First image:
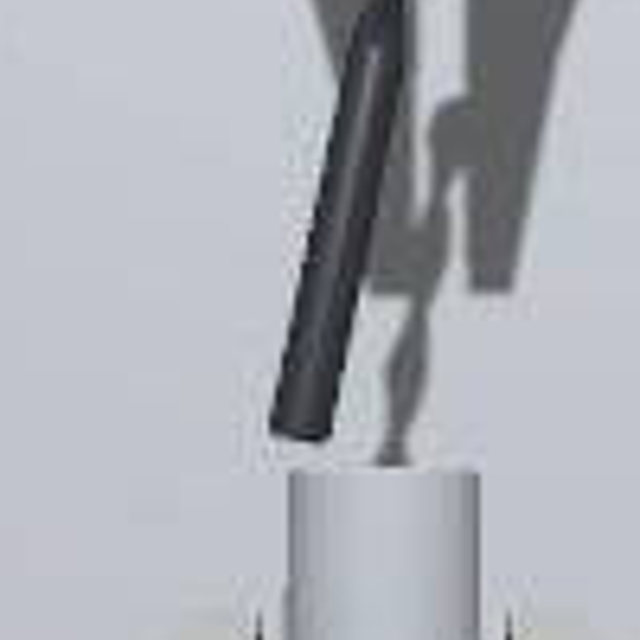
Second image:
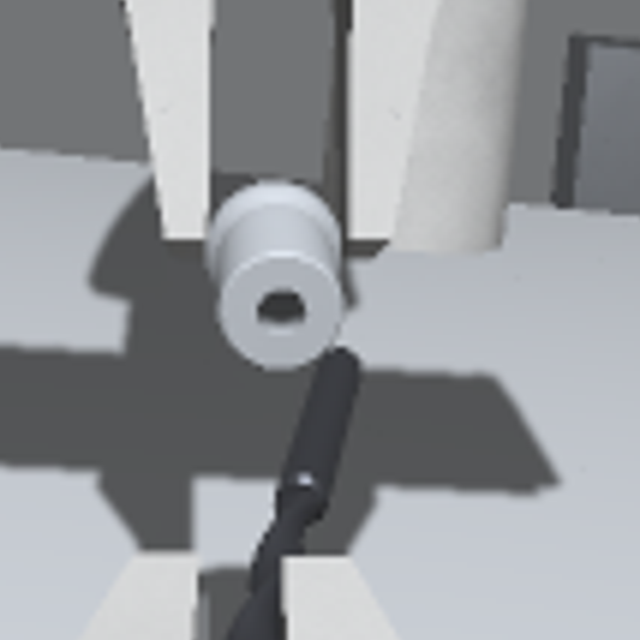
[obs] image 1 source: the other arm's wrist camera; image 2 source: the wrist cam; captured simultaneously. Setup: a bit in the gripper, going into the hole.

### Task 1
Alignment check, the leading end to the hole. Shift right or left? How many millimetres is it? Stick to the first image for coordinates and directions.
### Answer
6 mm right
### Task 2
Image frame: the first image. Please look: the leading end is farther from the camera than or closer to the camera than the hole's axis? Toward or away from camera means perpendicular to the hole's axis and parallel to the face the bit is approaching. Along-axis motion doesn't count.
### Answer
Farther
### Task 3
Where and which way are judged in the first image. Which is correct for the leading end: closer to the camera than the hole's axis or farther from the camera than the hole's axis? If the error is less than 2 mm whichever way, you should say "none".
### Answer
Farther
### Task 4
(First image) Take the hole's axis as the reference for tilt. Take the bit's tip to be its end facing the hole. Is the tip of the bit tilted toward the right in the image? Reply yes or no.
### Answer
no
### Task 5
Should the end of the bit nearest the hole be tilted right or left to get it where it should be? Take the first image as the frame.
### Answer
right
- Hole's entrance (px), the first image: (383, 467)
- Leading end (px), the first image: (297, 441)
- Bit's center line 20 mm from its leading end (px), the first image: (350, 183)
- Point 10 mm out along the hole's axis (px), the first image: (382, 326)
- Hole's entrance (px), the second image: (281, 312)
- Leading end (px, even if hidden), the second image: (341, 366)
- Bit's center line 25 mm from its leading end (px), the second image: (309, 471)
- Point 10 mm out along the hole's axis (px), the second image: (286, 348)
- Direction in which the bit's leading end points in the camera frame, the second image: [0.15, -0.18, 0.97]
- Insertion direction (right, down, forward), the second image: [-0.05, -0.19, 0.98]
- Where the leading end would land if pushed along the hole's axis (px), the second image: (339, 359)
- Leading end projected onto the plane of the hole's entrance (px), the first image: (297, 467)
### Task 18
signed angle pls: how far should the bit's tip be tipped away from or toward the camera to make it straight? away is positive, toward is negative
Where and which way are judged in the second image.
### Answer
-2°
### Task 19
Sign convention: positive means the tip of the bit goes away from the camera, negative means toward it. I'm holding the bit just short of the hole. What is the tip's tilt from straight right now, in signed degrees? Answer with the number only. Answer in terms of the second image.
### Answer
2
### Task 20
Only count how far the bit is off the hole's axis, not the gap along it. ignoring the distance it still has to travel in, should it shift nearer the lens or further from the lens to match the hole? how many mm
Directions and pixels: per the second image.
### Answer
nearer the lens, 6 mm
